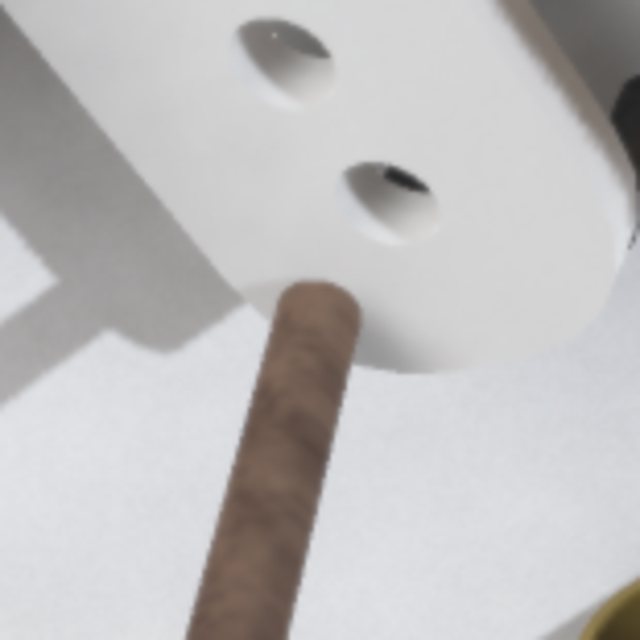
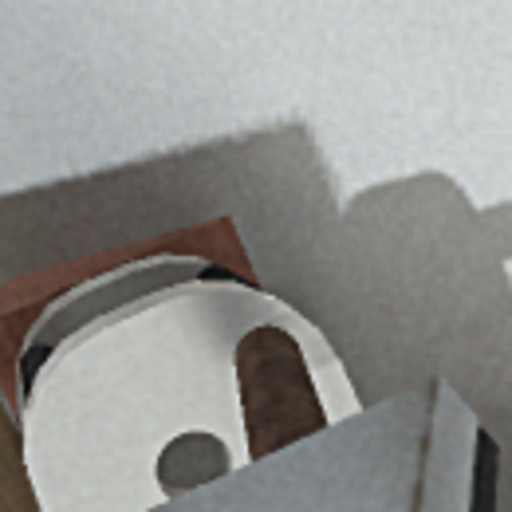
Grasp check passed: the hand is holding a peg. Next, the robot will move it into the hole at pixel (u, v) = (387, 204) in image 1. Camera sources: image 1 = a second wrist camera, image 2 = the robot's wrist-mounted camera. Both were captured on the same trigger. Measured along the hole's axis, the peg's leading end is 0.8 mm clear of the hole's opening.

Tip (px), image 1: (319, 312)
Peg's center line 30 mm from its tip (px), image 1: (242, 613)
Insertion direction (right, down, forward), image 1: [0.40, -0.72, 0.57]
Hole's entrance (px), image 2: (195, 469)
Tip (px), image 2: (268, 358)
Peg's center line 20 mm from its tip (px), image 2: (287, 430)
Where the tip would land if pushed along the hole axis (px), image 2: (265, 356)
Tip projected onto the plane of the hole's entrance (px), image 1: (323, 305)
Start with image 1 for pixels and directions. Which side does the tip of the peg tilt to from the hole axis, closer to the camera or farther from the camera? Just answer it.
Farther
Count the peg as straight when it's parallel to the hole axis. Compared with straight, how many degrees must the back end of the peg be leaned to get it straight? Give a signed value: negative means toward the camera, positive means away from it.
+9°
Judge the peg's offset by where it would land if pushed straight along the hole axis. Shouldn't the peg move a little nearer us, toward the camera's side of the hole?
Yes
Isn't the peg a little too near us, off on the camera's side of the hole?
No
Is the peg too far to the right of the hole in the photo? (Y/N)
N
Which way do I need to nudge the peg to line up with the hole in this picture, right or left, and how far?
Right, 1 mm
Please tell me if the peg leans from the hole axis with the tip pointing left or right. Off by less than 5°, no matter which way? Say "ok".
Left
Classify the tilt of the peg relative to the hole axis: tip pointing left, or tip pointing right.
Left
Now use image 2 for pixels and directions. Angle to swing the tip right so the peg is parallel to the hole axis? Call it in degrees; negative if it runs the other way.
-12
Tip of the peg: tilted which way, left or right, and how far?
12° to the right
